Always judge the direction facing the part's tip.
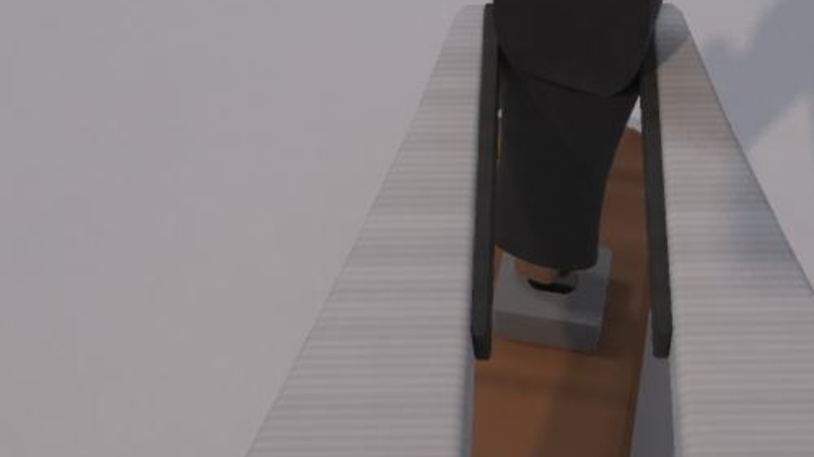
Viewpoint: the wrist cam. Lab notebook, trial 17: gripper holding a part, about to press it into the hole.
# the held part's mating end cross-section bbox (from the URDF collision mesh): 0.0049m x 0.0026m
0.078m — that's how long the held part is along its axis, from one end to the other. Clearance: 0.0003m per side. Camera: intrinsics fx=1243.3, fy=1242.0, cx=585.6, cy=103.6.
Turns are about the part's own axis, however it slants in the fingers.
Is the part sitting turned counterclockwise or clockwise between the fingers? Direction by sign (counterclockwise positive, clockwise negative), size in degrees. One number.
18
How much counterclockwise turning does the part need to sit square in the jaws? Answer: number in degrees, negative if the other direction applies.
-18
